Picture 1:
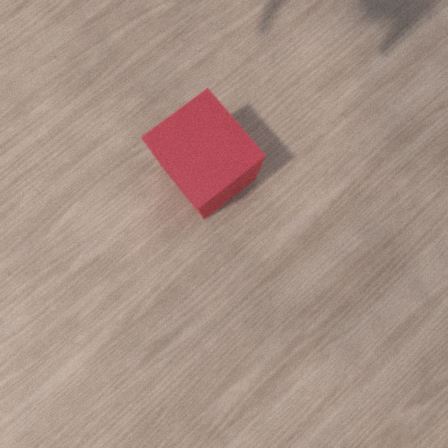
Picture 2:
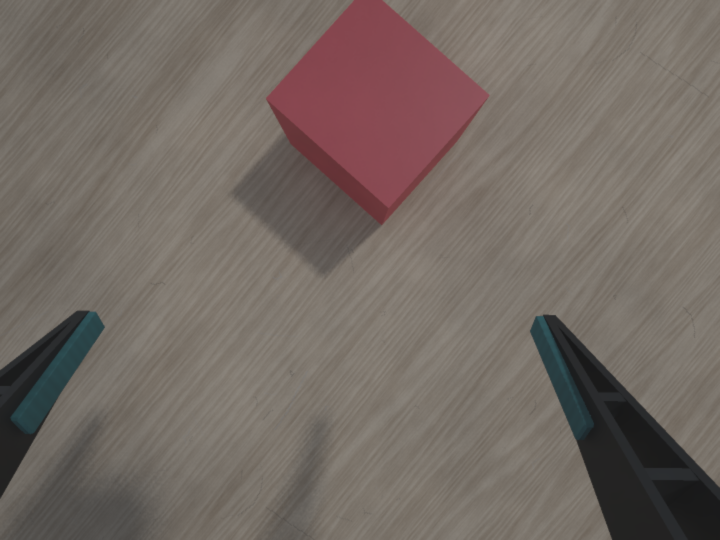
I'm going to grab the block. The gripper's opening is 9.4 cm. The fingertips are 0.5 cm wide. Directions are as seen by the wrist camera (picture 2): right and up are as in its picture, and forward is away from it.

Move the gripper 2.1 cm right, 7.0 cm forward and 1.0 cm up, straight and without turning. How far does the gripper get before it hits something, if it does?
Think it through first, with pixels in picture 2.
Path of the gripper's tip: (316, 320) to (389, 273)
Height above the table: 10.3 cm to 3.2 cm
Nothing is in the way.
Answer: All the way
